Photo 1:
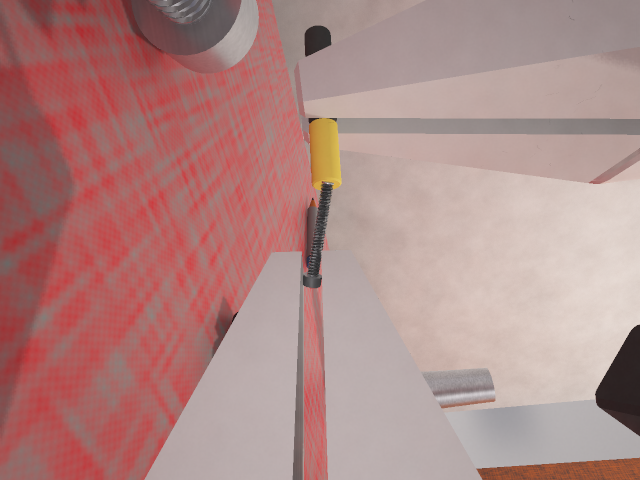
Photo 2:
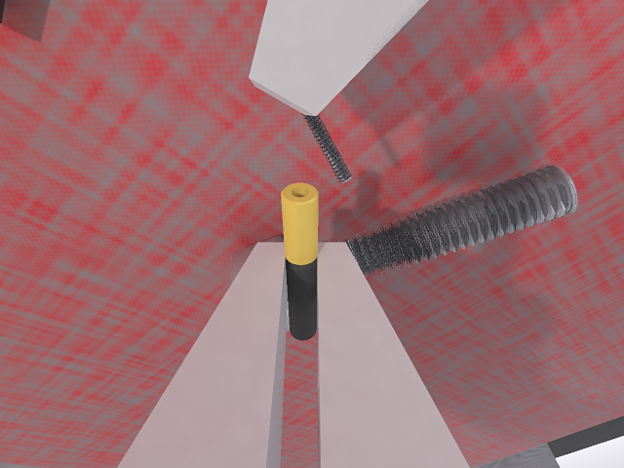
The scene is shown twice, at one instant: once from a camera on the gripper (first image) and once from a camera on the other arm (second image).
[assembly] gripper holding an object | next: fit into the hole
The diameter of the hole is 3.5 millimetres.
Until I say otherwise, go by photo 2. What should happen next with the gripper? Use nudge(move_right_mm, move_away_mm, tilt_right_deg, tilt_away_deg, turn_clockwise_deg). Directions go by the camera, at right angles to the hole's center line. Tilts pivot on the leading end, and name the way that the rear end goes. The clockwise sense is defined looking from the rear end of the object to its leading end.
nudge(-9.1, 0.1, 30, -14, 0)
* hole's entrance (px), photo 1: x=326, y=185
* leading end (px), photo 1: x=327, y=182
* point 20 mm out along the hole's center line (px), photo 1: x=331, y=261
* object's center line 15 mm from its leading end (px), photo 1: x=317, y=244
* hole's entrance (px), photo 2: x=299, y=192
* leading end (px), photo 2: x=345, y=179
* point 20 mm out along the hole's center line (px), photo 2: x=297, y=93
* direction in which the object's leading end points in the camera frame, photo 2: [0.49, 0.78, 0.38]
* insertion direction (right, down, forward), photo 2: [0.00, 0.76, 0.66]
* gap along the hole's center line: 3.2 mm
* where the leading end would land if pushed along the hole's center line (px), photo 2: x=344, y=193
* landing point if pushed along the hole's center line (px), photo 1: x=327, y=169
